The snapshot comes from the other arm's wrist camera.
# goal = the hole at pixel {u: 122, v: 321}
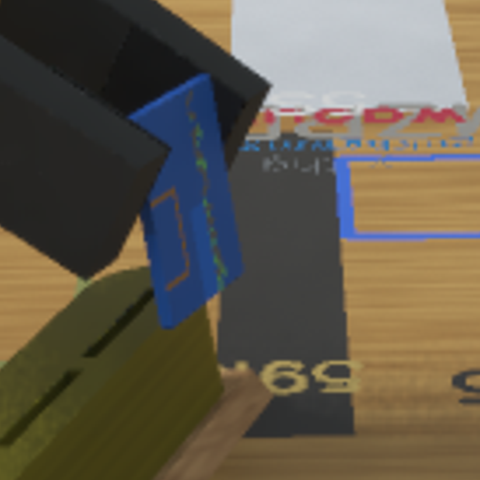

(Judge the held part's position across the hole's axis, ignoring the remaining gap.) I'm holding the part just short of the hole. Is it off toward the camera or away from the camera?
It's off toward the camera.

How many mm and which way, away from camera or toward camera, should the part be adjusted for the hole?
7 mm away from the camera.

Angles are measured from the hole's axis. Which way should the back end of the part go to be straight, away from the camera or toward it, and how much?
Toward the camera, 4 degrees.

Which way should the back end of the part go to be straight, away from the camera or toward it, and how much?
Toward the camera, 4 degrees.

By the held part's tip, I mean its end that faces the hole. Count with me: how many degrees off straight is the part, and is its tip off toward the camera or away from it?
4 degrees, toward the camera.

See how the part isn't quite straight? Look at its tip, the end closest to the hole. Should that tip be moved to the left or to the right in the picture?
Right

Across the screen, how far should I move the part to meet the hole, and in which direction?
13 mm to the left

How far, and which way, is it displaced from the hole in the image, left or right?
13 mm right

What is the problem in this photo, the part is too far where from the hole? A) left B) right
B
